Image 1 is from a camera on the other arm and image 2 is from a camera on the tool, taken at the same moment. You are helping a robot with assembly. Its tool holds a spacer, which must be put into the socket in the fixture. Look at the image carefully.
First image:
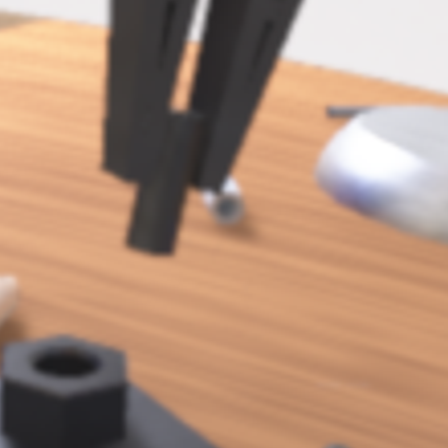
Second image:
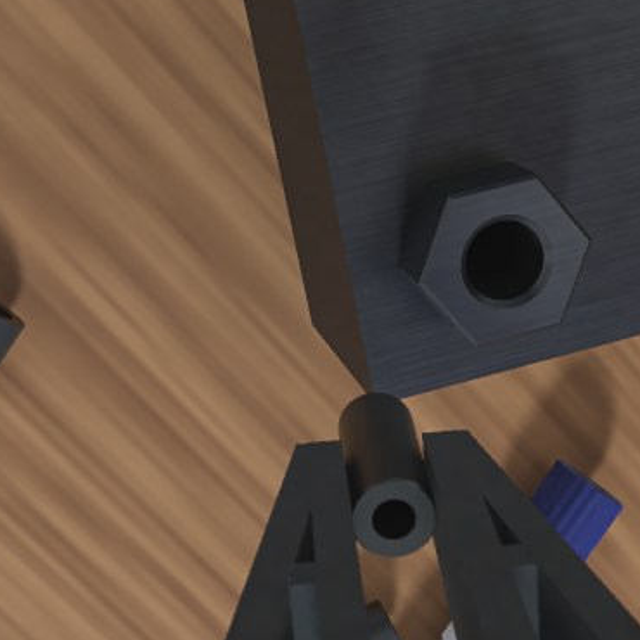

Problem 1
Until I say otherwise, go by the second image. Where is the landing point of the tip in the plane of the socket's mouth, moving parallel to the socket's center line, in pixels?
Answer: x=352, y=397
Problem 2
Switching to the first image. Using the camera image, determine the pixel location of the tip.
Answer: x=149, y=249
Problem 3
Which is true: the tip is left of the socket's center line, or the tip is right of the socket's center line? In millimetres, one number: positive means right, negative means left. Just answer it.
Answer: 10.1
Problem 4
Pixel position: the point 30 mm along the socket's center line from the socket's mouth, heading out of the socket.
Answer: x=77, y=136
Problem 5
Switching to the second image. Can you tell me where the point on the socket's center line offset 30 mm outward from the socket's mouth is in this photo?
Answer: x=628, y=341
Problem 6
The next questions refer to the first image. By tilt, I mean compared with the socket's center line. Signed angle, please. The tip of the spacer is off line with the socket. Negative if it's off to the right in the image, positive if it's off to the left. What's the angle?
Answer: 8°
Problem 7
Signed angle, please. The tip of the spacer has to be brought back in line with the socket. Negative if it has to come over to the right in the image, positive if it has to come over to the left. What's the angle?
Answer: -8°
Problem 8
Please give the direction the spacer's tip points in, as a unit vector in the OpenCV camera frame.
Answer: [-0.21, 0.88, 0.42]
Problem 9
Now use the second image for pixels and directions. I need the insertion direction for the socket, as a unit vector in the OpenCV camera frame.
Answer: [-0.20, -0.23, 0.95]
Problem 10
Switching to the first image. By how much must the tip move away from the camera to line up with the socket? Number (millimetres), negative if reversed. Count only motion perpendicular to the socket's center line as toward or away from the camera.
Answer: -18.3
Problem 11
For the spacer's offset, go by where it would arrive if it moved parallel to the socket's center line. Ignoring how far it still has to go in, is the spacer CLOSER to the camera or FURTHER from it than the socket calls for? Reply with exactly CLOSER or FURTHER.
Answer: FURTHER
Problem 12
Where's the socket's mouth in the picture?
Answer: x=64, y=361
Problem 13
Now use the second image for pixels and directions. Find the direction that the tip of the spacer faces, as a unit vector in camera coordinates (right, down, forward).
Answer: [-0.03, -0.29, 0.96]
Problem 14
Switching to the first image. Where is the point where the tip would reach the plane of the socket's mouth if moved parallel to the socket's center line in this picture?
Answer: x=143, y=311
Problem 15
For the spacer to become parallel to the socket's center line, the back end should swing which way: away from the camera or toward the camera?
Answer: Toward
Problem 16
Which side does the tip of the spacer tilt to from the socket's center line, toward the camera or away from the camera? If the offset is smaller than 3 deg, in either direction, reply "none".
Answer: Toward
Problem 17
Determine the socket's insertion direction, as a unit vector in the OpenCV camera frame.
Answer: [-0.08, 0.84, 0.54]
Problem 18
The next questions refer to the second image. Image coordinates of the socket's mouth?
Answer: x=507, y=262
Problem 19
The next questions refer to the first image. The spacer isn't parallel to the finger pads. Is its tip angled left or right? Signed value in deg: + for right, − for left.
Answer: 0
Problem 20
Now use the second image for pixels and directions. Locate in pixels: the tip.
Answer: x=375, y=427
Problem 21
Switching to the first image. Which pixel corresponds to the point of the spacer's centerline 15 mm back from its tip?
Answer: x=172, y=144
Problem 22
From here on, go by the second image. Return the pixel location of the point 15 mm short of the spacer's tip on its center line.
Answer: x=389, y=495
